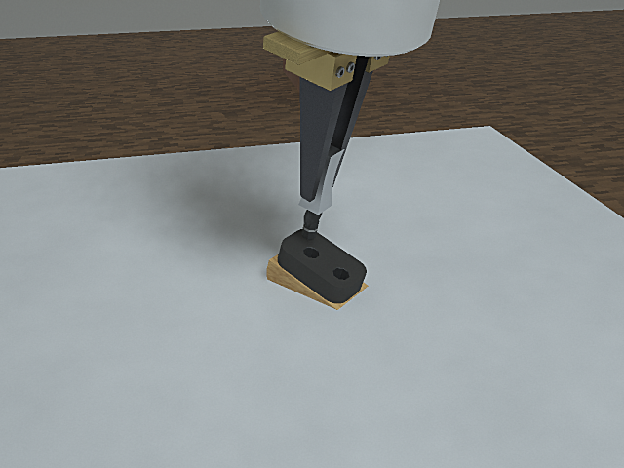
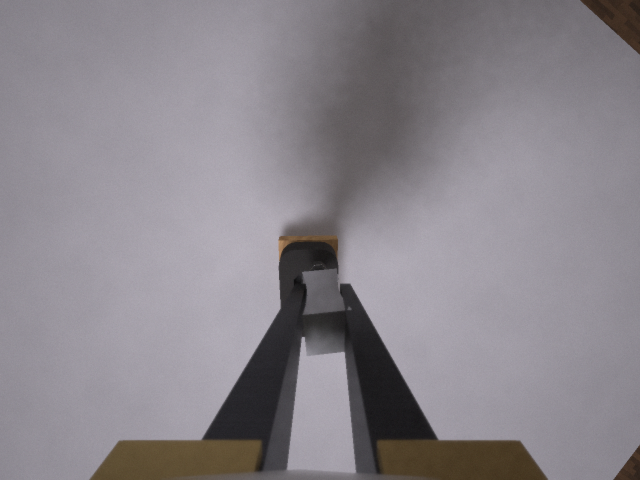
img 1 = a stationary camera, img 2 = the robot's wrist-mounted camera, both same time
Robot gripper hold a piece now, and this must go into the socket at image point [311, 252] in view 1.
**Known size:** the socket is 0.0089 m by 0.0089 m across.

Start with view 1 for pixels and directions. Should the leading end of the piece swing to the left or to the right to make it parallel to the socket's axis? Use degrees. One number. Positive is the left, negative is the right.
4
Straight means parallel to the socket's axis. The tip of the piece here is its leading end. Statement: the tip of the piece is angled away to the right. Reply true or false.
true
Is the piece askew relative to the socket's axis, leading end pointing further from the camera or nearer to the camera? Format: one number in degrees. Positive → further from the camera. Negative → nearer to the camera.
-3
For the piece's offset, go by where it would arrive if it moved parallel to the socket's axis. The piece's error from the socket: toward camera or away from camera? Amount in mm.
Away from camera, 11 mm.
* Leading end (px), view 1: (308, 235)
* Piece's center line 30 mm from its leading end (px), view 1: (318, 191)
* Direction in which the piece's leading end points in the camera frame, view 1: [-0.17, 0.81, 0.56]
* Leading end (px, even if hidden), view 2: (317, 268)
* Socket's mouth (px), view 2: (302, 283)
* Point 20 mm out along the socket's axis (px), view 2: (302, 303)
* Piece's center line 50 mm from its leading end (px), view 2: (326, 320)
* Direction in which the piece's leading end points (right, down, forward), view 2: [-0.08, -0.23, 0.97]
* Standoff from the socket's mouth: 3 mm
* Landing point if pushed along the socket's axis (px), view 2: (317, 266)
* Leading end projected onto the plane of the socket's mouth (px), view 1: (307, 239)
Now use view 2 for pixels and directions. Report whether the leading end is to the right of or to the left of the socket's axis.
Right
